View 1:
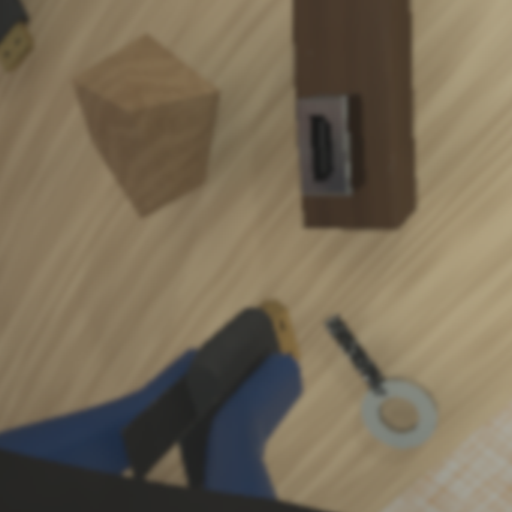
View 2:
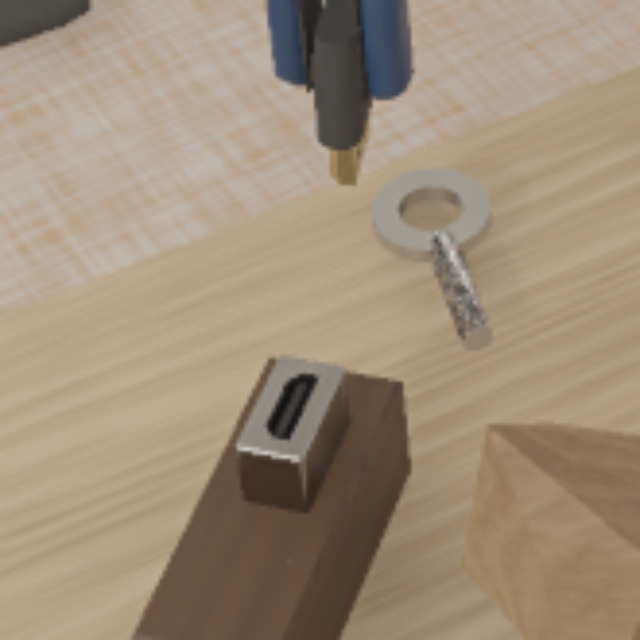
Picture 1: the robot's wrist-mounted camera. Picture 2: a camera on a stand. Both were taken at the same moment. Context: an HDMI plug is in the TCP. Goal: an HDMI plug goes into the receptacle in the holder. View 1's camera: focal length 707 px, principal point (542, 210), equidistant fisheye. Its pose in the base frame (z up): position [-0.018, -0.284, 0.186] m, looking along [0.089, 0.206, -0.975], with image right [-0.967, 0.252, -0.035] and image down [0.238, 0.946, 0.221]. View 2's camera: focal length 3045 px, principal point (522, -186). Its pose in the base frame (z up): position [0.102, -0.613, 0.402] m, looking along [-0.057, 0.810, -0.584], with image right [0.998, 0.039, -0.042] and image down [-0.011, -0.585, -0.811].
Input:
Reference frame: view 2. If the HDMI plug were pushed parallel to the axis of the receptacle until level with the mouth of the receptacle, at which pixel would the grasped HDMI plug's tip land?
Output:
(361, 272)
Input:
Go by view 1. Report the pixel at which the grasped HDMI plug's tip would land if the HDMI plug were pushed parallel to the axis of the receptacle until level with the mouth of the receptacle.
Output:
(327, 288)
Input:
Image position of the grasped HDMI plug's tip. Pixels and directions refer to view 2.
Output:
(349, 157)
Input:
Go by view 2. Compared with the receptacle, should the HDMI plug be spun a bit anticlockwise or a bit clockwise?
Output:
clockwise
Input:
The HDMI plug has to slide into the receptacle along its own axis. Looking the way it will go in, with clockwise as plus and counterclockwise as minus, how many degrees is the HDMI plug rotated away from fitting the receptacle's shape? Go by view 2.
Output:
-8°
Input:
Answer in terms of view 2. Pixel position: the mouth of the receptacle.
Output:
(290, 405)
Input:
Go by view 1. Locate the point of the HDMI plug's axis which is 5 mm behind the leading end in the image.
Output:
(274, 343)
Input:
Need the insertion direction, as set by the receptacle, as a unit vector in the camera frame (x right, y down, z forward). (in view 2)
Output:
[0.04, 0.81, 0.58]
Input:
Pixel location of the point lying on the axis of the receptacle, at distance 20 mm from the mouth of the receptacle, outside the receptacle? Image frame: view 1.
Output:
(286, 162)
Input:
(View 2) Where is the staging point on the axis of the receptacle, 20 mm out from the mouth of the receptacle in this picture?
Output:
(279, 316)
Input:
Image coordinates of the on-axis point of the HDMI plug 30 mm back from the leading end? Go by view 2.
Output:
(340, 13)
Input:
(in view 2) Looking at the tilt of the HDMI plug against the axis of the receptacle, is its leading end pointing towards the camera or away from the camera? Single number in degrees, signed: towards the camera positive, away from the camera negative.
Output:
+1
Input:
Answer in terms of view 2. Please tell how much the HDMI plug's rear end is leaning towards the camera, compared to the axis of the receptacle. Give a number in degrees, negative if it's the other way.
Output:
-1
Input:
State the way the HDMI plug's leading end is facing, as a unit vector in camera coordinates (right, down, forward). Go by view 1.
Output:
[0.06, -0.24, 0.97]
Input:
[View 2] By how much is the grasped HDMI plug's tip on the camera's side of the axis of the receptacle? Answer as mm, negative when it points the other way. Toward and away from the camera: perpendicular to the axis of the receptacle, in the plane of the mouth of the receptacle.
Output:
-28.1
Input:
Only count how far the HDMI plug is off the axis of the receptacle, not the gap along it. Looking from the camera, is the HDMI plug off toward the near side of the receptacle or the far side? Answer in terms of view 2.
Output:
Far side
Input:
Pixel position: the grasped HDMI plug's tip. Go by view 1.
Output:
(284, 333)
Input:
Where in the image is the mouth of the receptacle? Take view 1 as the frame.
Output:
(321, 147)
